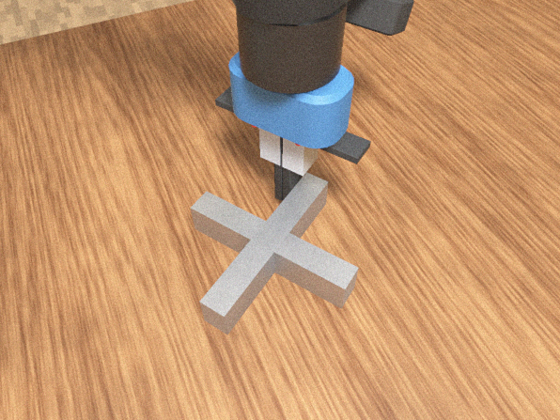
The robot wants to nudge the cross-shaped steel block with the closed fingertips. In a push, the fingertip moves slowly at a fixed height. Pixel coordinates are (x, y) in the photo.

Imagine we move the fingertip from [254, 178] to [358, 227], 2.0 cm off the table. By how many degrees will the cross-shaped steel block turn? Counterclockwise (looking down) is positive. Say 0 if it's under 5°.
-45
